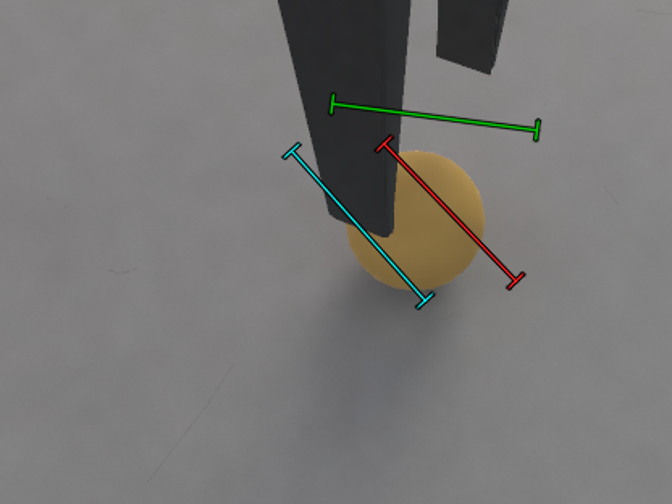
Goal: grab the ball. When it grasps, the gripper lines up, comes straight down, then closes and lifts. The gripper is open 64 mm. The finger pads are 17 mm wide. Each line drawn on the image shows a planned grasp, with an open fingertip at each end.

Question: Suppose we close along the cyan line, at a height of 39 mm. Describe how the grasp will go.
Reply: The fingers miss it, and close on air.
